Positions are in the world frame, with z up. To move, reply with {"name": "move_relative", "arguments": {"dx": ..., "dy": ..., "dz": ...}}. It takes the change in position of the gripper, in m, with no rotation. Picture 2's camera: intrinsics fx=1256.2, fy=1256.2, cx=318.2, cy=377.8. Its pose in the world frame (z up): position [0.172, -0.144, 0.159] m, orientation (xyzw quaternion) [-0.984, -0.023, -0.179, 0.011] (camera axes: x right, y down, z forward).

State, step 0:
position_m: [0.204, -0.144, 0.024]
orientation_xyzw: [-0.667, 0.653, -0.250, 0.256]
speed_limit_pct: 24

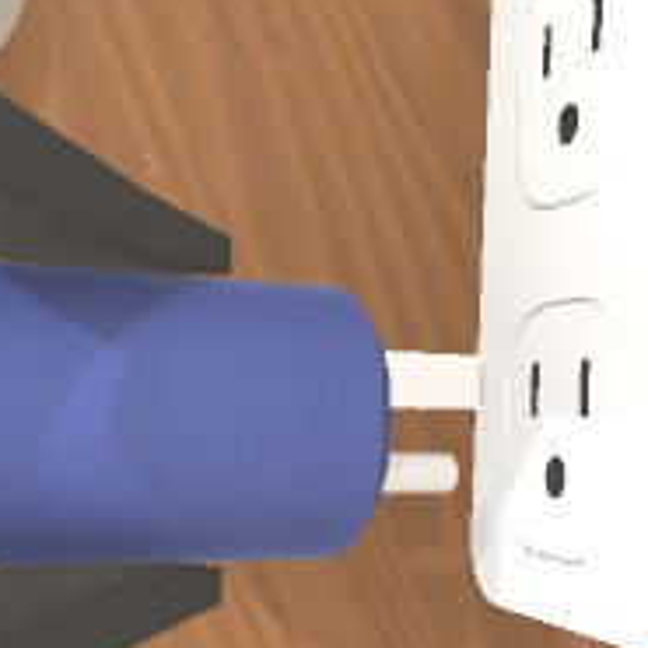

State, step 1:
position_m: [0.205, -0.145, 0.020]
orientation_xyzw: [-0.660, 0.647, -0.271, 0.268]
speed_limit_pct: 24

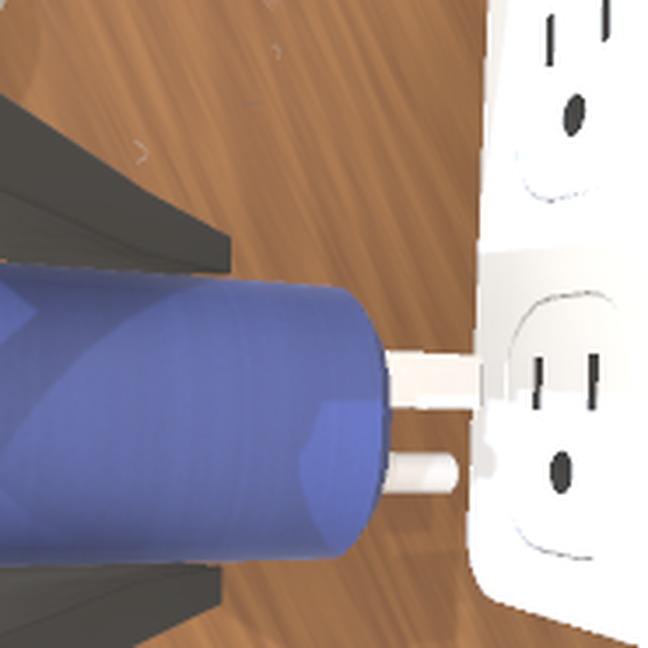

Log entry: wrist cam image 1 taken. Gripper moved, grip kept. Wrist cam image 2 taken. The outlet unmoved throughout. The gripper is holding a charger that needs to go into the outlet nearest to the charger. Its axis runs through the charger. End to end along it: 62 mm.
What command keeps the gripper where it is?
{"name": "move_relative", "arguments": {"dx": 0.000, "dy": 0.000, "dz": 0.000}}

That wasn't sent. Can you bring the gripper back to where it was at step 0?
{"name": "move_relative", "arguments": {"dx": -0.001, "dy": 0.001, "dz": 0.004}}
